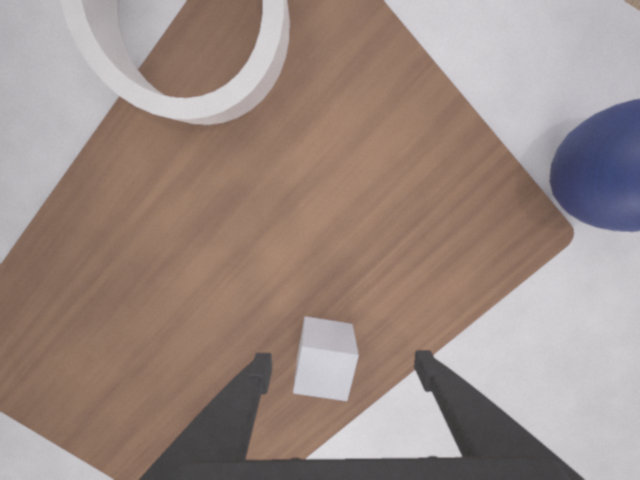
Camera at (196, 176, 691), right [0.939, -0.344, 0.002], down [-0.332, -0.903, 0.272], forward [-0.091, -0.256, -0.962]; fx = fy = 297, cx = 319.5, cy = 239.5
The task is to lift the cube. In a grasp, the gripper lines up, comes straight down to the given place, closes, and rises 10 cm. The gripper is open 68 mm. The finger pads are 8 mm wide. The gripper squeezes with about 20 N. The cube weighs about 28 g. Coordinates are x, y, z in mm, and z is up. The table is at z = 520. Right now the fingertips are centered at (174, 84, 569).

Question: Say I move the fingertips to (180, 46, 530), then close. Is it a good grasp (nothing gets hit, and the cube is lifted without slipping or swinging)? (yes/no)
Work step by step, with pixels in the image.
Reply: Open fingertips: (313, 363) and (419, 361)
Their height above the table: 10 mm
Way in: a finger hits the cube at (311, 394).
Answer: no
